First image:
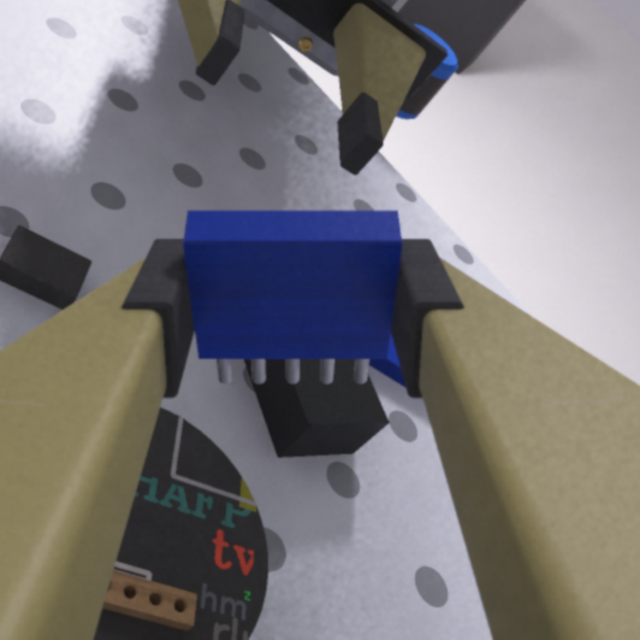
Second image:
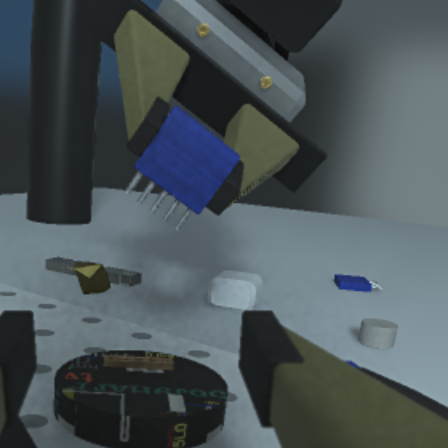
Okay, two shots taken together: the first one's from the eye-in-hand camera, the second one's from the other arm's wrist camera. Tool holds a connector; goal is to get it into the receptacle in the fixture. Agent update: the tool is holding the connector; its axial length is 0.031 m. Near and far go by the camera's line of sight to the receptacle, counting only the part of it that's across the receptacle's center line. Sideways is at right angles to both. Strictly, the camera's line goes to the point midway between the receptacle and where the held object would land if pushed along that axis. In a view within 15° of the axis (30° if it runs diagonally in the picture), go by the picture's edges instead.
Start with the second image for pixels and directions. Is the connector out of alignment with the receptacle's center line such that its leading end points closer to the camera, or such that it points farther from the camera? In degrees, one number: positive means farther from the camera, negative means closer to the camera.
-5
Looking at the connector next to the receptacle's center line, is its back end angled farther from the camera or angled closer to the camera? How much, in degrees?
farther, 5°
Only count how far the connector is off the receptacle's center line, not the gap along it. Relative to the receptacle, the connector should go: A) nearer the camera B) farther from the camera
B
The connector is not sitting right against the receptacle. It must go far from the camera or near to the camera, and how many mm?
Far from the camera, by 11 mm.
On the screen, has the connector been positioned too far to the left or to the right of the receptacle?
It has been positioned too far to the right.
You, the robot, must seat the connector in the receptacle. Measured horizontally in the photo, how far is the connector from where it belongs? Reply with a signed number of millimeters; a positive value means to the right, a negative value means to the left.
+1 mm
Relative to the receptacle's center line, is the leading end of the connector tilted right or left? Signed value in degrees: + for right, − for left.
-31
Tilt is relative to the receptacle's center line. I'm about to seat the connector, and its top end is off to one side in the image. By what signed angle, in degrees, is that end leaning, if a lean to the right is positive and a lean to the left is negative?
31°
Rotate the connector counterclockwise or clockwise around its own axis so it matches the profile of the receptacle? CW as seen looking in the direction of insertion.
clockwise
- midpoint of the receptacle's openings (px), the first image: (130, 591)
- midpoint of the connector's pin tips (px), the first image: (292, 378)
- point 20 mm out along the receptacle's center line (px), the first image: (178, 545)
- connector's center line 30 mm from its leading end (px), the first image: (292, 230)
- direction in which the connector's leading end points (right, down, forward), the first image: [0.00, 0.68, 0.73]
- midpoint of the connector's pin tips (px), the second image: (151, 211)
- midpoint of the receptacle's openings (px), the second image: (138, 359)
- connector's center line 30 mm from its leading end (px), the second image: (206, 133)
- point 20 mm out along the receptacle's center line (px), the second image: (142, 308)
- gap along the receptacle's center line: 57 mm
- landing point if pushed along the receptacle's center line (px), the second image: (139, 369)
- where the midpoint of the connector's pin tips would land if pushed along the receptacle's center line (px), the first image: (138, 538)
